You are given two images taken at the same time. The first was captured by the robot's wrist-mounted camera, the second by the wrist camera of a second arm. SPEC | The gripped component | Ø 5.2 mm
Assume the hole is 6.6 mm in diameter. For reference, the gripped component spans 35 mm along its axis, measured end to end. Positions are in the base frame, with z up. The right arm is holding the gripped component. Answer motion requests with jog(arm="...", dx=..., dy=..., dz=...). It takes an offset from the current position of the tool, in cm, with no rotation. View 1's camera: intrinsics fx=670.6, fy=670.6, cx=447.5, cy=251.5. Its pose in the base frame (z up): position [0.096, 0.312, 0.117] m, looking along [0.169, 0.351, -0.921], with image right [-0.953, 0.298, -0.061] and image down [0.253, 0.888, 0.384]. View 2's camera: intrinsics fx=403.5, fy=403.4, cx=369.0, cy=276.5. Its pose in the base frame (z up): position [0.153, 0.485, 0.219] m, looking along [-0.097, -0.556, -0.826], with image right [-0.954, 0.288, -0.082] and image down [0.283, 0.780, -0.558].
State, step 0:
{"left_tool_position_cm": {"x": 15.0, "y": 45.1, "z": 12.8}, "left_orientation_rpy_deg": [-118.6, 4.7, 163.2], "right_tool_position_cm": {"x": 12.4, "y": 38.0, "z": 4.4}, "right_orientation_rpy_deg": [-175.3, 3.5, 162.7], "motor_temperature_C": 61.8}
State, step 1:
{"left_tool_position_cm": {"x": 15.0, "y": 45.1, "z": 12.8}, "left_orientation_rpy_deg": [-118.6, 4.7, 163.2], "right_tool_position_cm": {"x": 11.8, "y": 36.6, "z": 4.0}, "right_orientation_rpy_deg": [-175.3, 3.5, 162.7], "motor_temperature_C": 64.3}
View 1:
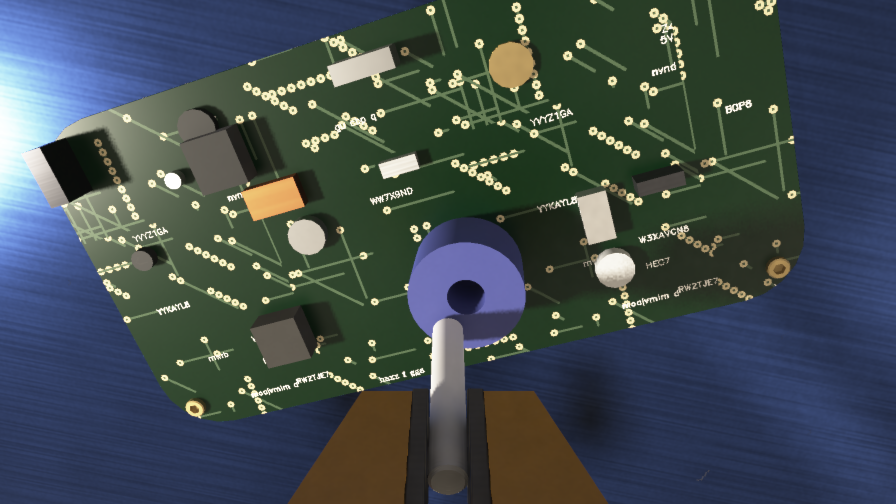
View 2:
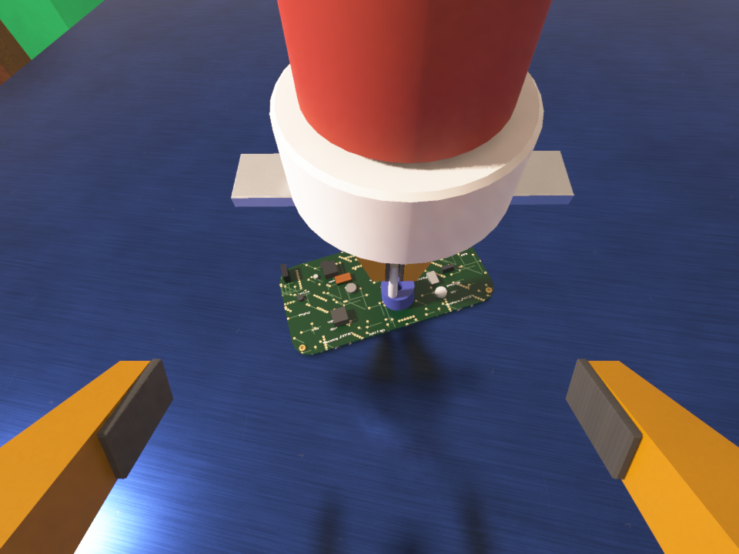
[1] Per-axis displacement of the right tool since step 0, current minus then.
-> {"x": -0.6, "y": -1.4, "z": -0.4}

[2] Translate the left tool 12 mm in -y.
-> jog(arm="left", dx=0.0, dy=-1.2, dz=0.0)
